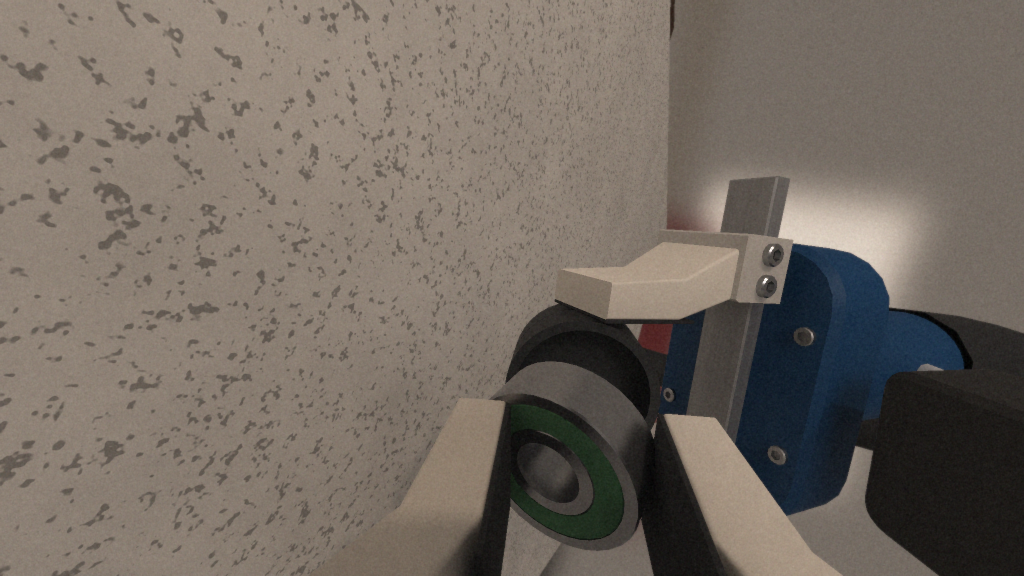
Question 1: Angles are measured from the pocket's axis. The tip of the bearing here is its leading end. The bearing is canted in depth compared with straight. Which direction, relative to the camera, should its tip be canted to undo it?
Away from the camera
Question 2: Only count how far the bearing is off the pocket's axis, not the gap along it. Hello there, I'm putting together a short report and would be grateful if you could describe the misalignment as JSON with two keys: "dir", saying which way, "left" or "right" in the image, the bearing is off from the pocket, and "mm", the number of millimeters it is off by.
{"dir": "left", "mm": 3}
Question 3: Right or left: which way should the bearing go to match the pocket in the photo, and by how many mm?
Right, 3 mm
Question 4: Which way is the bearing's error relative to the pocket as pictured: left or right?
Left
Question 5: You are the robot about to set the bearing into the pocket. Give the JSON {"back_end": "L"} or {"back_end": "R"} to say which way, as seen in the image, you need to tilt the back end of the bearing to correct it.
{"back_end": "R"}
